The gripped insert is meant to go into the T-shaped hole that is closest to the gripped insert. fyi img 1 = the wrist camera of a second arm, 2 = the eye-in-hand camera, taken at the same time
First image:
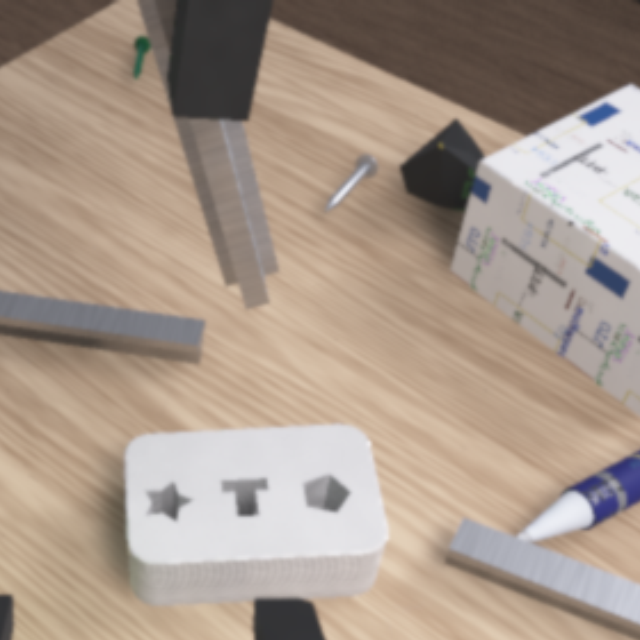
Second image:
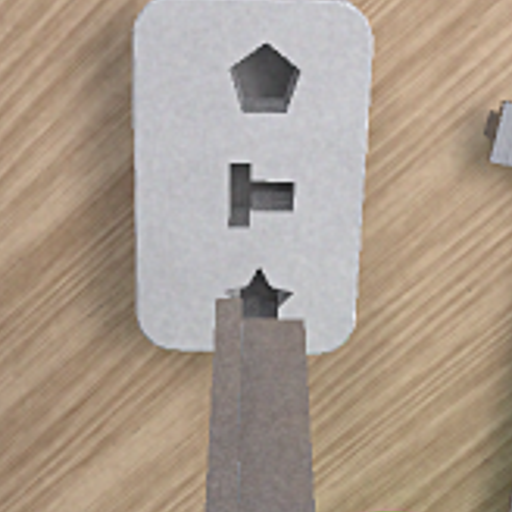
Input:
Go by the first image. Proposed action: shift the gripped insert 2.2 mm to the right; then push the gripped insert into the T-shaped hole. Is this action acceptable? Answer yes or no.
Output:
No. Swing the gripped insert's rear end 15 degrees to the right and 3 degrees away from the viewer, pivoting on its tip. Then make that move, and push it straight in.
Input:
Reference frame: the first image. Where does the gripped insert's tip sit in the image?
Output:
(254, 287)
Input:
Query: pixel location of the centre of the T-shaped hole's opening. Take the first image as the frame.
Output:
(246, 497)
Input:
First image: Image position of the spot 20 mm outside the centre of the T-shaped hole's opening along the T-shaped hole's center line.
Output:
(249, 454)
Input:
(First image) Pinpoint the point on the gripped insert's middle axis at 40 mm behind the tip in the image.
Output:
(213, 144)
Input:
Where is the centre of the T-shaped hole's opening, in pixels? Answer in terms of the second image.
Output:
(261, 196)
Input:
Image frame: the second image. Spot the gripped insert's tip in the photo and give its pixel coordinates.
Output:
(260, 334)
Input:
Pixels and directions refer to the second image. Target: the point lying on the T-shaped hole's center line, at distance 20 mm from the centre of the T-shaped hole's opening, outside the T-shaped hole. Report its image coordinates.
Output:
(261, 219)
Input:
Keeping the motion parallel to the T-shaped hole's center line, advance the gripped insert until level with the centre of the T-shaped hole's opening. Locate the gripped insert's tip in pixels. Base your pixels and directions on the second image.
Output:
(260, 206)
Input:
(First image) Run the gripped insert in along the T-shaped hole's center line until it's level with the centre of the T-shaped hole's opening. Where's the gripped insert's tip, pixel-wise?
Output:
(238, 497)
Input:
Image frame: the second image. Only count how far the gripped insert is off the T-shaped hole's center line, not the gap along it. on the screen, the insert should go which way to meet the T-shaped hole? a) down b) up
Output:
b
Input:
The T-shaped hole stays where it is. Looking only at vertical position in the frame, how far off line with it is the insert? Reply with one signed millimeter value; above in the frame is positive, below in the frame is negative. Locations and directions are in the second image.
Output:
-2.2 mm
